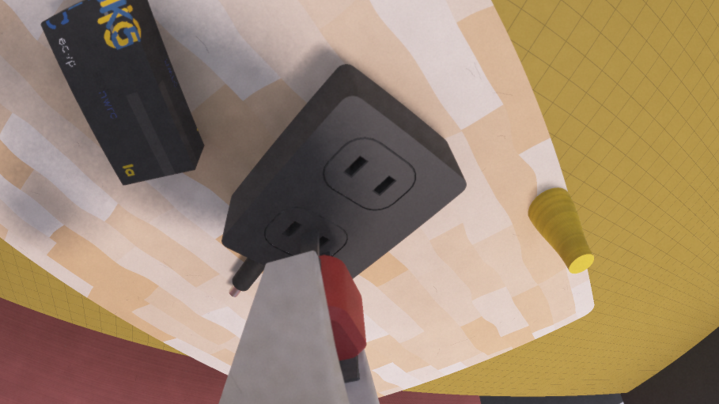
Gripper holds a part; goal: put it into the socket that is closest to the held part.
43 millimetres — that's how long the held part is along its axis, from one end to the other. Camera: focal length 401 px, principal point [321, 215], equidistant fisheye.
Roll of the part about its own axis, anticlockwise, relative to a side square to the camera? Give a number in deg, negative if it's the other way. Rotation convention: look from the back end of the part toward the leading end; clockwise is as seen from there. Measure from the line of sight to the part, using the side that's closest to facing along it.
21
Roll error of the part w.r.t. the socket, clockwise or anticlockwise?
clockwise
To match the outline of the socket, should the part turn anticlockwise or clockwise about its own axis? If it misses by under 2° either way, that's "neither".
anticlockwise
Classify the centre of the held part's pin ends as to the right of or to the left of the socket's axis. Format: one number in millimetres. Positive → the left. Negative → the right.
-3.8
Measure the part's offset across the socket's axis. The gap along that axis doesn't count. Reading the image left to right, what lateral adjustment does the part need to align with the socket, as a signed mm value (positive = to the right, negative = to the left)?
-3.8 mm
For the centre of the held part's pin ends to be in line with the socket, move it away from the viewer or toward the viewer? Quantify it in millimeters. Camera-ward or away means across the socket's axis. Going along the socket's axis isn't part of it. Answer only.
1.6 mm toward
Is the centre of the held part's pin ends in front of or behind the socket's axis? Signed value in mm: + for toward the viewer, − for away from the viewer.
-1.6
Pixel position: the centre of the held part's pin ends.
[316, 243]
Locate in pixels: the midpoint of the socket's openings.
[306, 237]
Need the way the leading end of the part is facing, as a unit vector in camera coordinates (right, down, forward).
[-0.02, -0.68, 0.73]
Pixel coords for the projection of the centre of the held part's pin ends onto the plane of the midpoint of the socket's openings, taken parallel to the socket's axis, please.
[316, 240]
